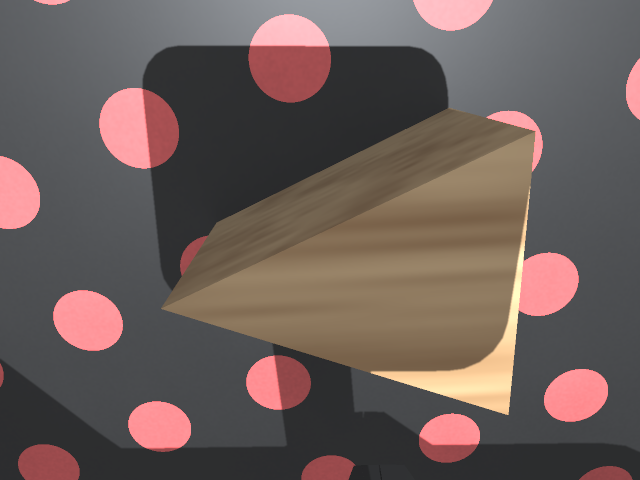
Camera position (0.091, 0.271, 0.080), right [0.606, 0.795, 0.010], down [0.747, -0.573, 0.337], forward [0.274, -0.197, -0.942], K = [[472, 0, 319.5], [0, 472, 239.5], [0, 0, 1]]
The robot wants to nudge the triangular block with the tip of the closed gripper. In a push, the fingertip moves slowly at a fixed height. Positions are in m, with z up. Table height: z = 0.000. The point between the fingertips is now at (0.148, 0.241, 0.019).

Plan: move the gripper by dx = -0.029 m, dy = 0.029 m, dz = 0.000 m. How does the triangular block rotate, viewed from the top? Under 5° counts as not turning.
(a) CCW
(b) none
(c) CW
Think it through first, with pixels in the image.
The push goes from (378, 475) to (432, 245).
In the image, it goes mostly up.
The center of mass is at (381, 245). Projected to the push's height, it's at (384, 254).
The push's line passes right of the center of mass.
Pushing up, right of the center of mass, turns it counterclockwise.
Answer: a
